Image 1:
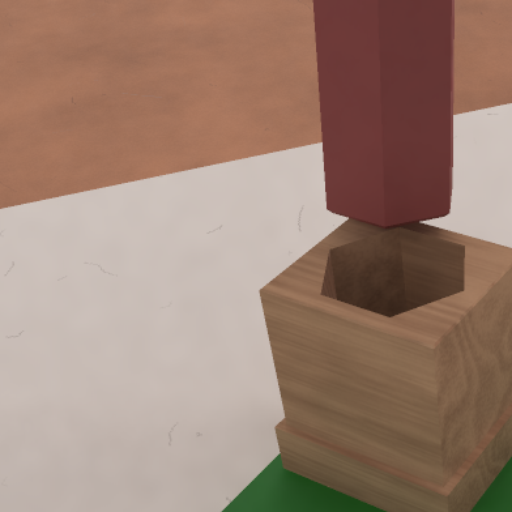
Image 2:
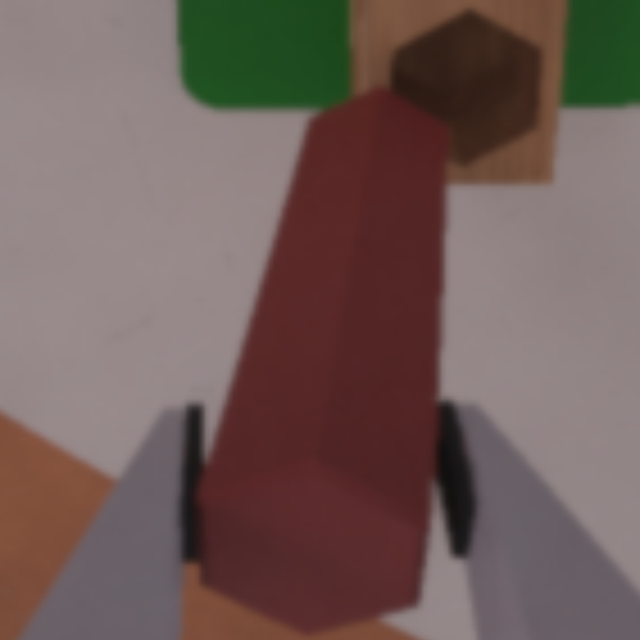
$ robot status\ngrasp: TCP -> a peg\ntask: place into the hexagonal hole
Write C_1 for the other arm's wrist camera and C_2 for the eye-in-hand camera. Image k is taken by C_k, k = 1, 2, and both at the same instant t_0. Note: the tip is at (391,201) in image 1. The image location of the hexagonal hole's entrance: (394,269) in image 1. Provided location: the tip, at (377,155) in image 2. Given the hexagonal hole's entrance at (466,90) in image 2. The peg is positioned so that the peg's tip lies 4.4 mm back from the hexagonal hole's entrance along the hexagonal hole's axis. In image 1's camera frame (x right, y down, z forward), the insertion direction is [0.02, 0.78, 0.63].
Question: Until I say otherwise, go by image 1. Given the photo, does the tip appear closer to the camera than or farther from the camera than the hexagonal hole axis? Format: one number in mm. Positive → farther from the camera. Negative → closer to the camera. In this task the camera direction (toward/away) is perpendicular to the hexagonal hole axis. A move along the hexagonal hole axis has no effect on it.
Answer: 21.1

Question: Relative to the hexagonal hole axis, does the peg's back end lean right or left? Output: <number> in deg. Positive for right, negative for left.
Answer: 3.7

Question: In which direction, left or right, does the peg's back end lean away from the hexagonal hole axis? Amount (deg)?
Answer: 3.7 degrees right

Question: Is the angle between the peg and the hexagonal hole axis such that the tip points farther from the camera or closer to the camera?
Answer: closer

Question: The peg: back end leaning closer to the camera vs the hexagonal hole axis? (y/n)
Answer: no
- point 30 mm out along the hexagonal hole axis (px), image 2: (486,158)
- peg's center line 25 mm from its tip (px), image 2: (367,217)
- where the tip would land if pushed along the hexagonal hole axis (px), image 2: (376,145)
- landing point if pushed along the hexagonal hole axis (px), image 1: (393,218)

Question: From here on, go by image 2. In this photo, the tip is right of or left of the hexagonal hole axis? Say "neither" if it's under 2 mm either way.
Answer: left

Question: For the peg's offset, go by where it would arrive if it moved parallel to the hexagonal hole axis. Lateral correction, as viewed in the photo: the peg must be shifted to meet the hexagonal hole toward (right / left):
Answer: Right
